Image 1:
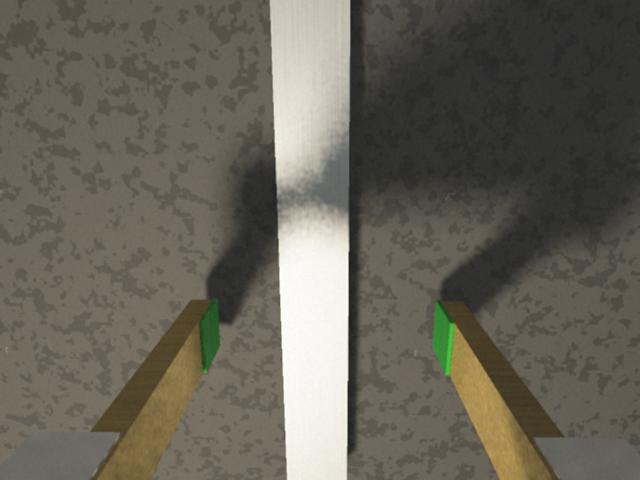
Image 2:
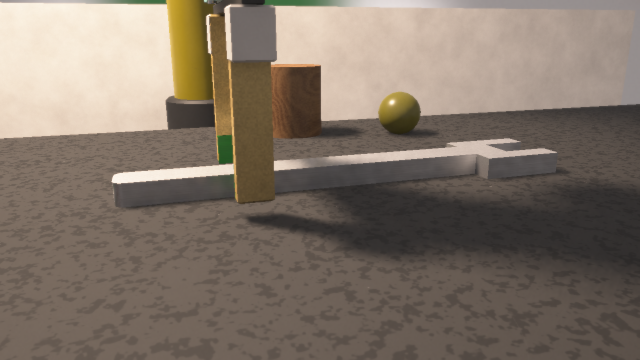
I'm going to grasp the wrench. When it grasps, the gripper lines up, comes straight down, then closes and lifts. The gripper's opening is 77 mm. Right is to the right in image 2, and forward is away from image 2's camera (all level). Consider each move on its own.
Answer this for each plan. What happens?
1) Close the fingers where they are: It swings in the fingers, since they grip too far from its center of mass.
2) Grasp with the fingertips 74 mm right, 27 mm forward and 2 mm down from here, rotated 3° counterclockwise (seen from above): It's held firmly, and lifts cleanly.
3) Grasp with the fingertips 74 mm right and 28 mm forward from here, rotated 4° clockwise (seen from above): It's held firmly, and lifts cleanly.
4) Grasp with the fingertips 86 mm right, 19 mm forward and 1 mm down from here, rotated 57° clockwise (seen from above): A finger hits the wrench on the way in.
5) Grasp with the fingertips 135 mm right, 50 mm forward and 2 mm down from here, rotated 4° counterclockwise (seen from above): It swings in the fingers, since they grip too far from its center of mass.
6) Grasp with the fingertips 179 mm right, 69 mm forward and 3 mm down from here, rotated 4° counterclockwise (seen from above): It swings in the fingers, since they grip too far from its center of mass.
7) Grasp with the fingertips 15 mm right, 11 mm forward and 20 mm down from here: A finger hits the table on the way in.
